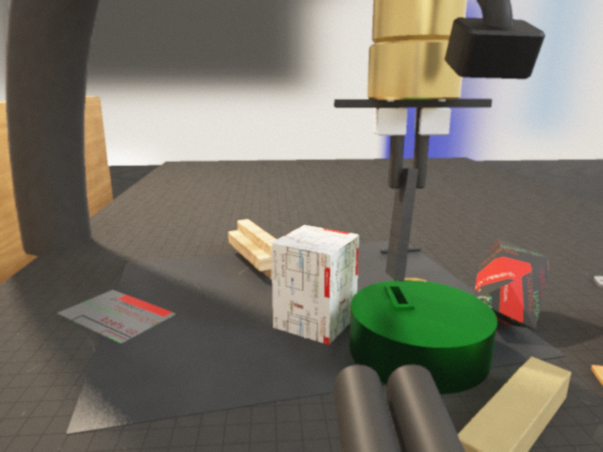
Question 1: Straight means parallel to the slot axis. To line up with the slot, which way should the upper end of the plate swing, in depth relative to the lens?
Toward the lens
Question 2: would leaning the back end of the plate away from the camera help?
no
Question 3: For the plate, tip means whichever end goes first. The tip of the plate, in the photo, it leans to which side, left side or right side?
left
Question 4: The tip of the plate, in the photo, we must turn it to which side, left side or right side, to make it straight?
right
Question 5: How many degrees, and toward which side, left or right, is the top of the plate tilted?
3 degrees, right
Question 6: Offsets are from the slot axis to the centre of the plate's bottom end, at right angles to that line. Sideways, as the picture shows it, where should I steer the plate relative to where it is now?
Further right
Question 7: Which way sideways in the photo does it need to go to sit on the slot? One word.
right
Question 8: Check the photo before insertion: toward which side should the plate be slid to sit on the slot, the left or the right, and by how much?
The right, 4 mm
